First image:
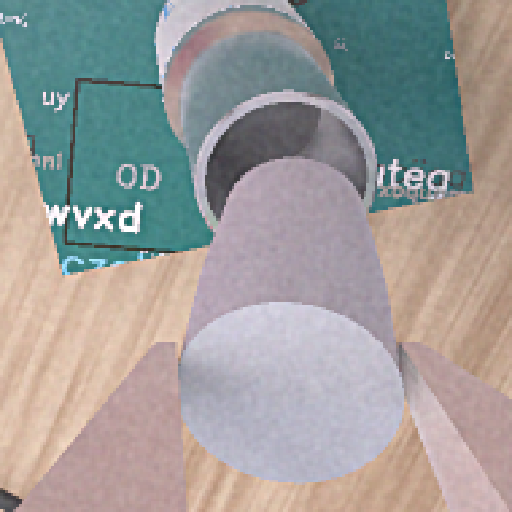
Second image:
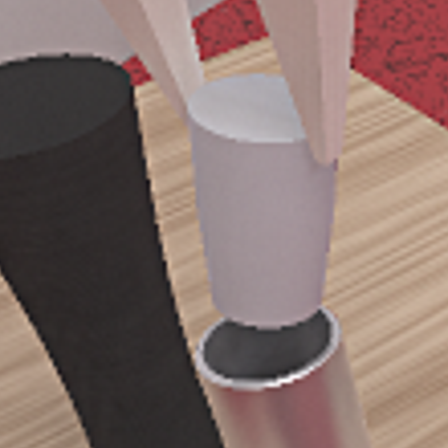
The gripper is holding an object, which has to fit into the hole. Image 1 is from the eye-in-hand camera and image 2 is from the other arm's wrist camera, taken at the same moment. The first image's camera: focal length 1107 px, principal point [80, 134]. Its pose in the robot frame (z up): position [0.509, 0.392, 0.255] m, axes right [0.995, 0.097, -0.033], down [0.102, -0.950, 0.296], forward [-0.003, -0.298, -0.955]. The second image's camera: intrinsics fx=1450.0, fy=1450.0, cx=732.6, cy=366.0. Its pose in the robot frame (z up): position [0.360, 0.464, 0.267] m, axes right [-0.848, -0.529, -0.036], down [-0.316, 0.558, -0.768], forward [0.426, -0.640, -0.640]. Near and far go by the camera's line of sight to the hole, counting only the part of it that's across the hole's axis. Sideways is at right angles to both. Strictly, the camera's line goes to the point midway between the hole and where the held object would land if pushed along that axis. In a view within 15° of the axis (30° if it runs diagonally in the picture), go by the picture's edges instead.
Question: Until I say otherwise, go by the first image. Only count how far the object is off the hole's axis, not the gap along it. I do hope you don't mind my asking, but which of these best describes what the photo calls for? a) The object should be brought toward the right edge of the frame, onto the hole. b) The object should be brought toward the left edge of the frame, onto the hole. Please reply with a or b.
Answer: a
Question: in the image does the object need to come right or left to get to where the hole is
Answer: right
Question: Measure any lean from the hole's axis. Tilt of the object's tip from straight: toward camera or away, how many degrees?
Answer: Toward, 4°
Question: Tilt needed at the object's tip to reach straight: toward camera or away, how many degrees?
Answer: Away, 4°
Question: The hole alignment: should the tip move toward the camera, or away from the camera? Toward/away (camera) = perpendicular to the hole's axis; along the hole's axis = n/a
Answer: Toward
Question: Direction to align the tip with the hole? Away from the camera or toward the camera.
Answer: Toward
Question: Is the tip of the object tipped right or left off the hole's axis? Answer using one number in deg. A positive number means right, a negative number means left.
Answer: 12
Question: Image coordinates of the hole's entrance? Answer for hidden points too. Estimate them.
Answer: [286, 179]
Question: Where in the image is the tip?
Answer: [294, 219]
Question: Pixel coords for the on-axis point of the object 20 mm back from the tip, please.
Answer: [290, 306]
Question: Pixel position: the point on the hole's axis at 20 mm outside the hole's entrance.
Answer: [310, 235]
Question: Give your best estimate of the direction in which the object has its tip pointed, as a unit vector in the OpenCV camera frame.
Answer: [0.19, -0.43, 0.88]
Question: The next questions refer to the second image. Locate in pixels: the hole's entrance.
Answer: [267, 340]
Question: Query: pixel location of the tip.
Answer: [267, 296]
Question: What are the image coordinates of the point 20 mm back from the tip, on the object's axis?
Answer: [266, 196]
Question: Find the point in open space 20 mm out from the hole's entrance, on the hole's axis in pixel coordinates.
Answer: [238, 245]
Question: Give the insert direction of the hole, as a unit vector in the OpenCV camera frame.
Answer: [0.04, 0.77, 0.64]
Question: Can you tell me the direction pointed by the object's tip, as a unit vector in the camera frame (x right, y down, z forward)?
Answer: [-0.17, 0.80, 0.58]
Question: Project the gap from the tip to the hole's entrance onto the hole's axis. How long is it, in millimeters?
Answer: 7.4 mm
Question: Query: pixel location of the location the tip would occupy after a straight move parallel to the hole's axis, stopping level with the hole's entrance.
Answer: [277, 330]
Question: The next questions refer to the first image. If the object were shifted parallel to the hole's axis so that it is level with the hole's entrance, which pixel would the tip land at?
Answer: [286, 199]
